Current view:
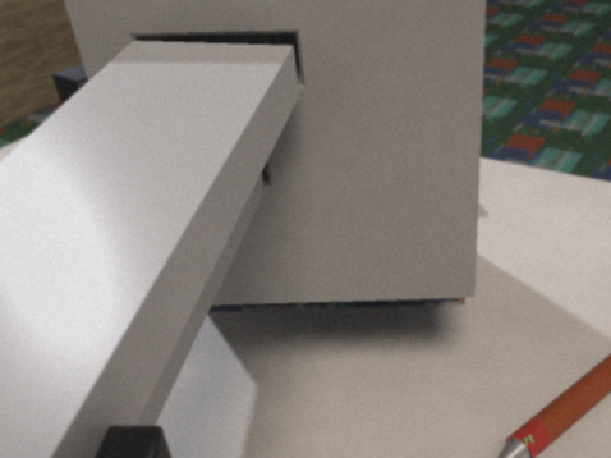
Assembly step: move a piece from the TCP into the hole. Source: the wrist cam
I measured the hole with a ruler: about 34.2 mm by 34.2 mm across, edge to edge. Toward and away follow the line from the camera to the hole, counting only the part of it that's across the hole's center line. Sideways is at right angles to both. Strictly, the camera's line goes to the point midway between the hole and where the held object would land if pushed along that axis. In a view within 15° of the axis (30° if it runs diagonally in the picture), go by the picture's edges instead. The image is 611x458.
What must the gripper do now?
Tilt the piece's tail end 4 degrees right and 4 degrees toward the camera, pivoting on its leading end. Then push it straight in.
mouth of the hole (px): [229, 114]
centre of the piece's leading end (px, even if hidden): [227, 120]
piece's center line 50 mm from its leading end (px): [152, 237]
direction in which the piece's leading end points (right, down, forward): [0.06, -0.65, 0.75]
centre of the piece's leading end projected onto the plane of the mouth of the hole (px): [230, 114]
